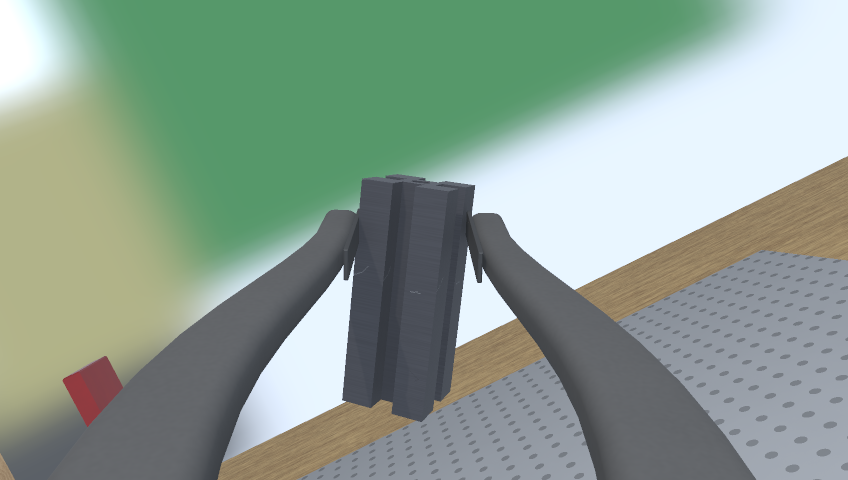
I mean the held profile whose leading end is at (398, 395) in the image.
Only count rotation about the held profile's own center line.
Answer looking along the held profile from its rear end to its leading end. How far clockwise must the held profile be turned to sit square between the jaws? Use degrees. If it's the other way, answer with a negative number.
-22
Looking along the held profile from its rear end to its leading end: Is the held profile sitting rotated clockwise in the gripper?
Yes
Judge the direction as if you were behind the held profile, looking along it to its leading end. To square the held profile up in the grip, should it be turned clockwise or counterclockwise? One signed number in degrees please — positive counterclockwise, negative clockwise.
22
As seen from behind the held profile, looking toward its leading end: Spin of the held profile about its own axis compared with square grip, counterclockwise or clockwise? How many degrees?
Clockwise, 22°
